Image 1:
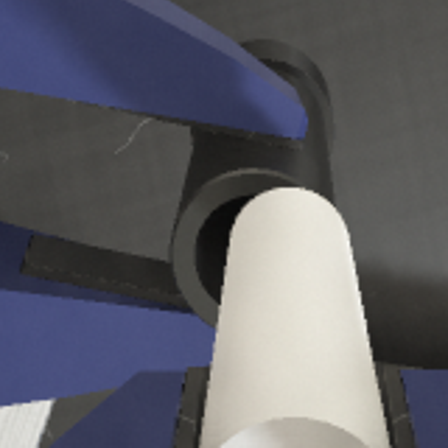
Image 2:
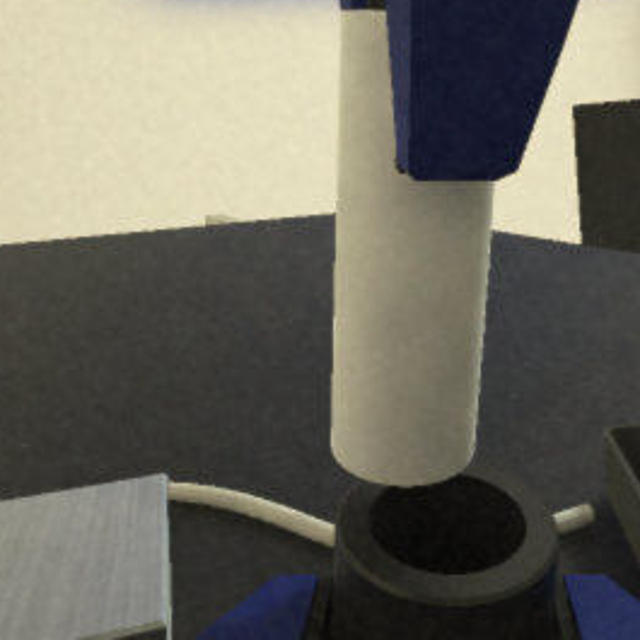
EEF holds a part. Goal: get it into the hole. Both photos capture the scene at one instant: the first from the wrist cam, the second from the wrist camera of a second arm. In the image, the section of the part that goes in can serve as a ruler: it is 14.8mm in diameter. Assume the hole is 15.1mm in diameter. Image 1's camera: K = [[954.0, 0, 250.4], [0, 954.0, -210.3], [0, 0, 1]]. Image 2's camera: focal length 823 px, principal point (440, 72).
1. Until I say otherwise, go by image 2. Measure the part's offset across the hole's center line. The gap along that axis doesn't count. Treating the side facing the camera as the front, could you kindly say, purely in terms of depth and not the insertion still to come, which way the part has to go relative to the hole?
Toward the front

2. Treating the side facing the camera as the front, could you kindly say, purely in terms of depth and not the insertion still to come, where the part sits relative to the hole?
Behind it

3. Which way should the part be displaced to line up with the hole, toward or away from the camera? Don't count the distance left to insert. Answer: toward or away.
toward

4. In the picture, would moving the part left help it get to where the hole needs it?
No
